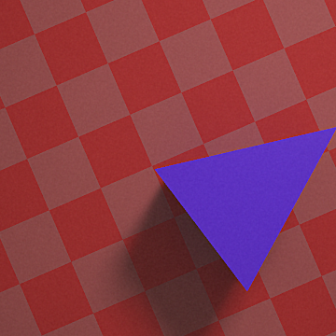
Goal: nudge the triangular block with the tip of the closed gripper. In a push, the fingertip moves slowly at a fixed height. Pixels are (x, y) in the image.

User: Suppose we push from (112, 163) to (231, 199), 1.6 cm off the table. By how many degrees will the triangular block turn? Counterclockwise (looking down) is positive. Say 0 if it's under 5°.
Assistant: 0
